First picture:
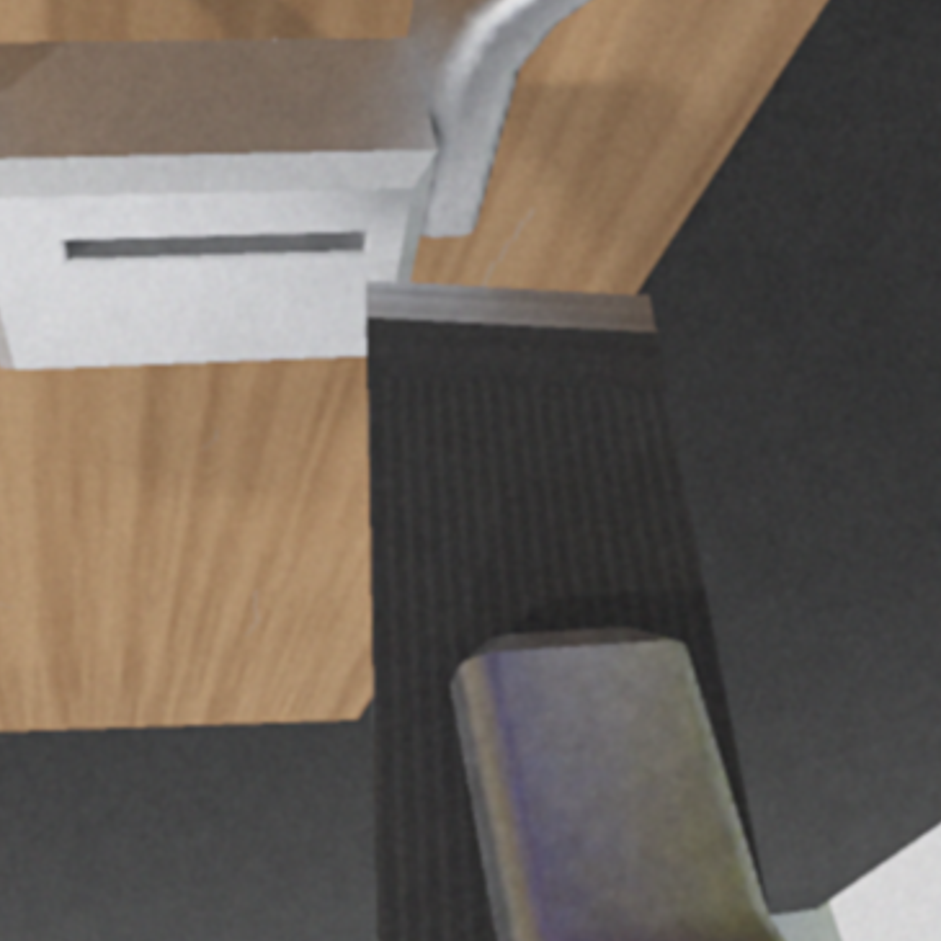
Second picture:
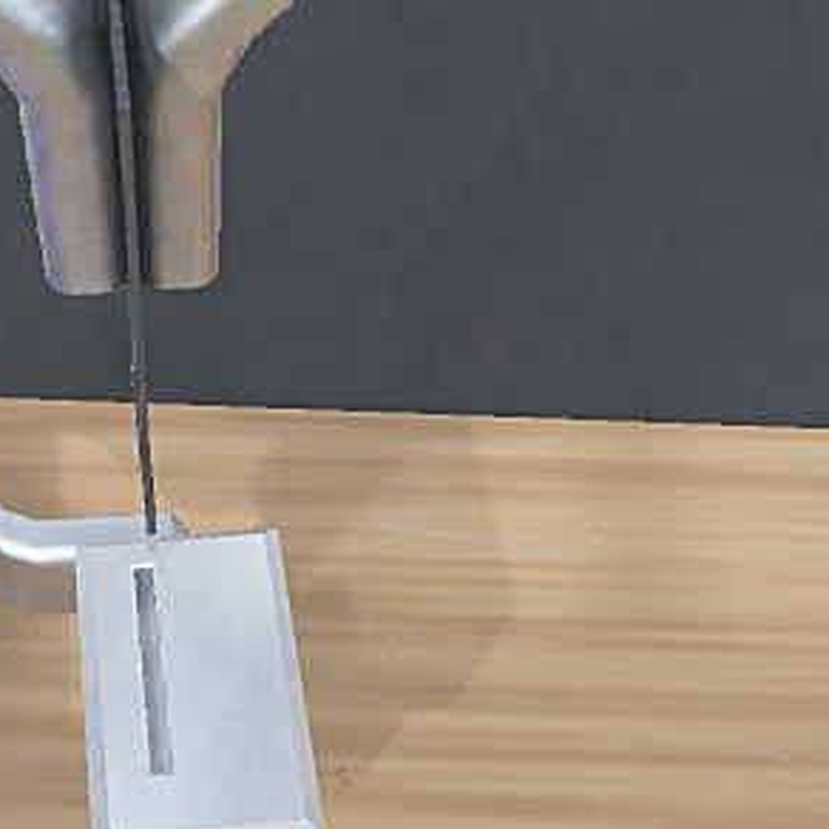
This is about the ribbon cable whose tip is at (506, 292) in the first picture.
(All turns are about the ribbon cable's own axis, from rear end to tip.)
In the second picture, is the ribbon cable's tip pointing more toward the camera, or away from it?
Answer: Away
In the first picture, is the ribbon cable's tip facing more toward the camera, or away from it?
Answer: Away
